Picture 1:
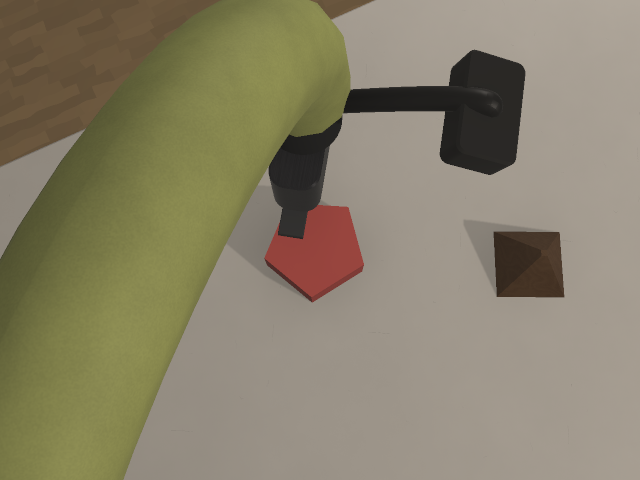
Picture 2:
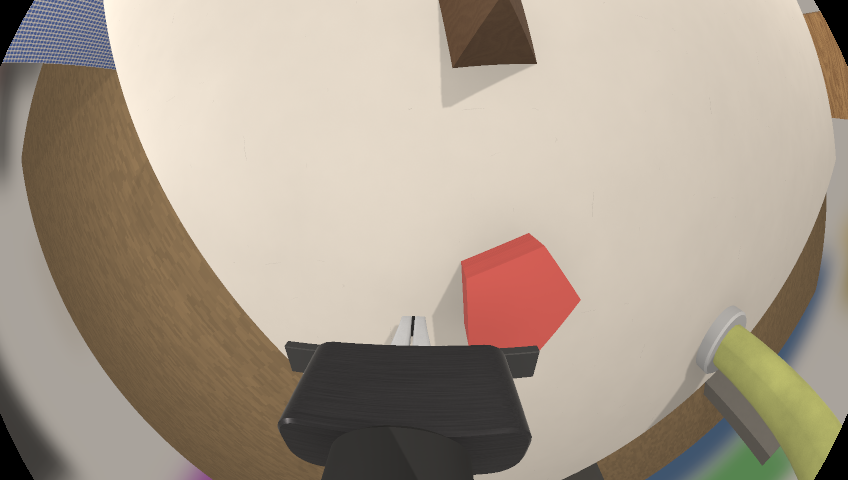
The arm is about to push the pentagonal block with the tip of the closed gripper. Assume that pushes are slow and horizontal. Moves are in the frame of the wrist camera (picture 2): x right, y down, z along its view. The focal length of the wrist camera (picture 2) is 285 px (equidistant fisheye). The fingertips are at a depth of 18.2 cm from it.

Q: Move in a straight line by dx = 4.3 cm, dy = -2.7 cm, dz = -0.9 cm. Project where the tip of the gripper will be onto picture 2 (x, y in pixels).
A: [482, 280]

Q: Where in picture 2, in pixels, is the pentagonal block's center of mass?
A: [515, 298]

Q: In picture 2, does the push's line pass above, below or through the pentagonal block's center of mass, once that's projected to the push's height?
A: Above it

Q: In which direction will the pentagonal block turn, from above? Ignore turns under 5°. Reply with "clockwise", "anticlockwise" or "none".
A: clockwise

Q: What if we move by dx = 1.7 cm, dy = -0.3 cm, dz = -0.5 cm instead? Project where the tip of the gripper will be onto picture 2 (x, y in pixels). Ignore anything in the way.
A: [440, 316]
